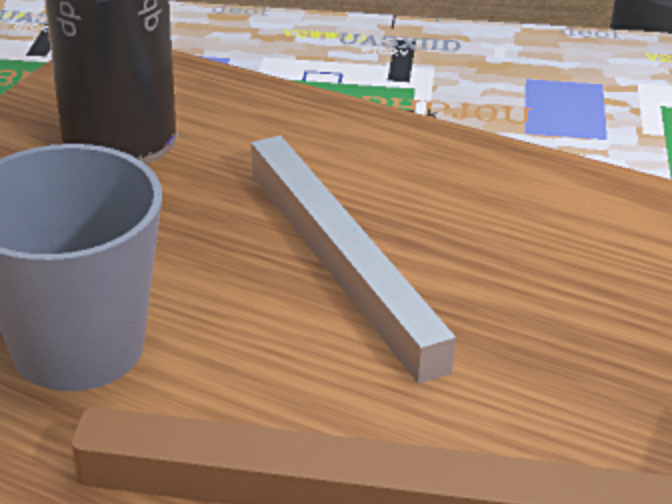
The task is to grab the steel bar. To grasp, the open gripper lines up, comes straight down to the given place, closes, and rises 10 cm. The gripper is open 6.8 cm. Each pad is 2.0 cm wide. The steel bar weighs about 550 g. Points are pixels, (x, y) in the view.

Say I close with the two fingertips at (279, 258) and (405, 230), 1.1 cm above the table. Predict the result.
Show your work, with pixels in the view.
Way in: clear.
The fingers overlap it by 1.0 cm from their tips.
Width at the pads: 1.8 cm
Once gripped, the pads press on it head-on.
Weight: about 550 g
Center of mass: (342, 247), 0.2 cm horizontally from the middle of where it's gripped
The pads can hold that.
Answer: It's held firmly, and lifts cleanly.
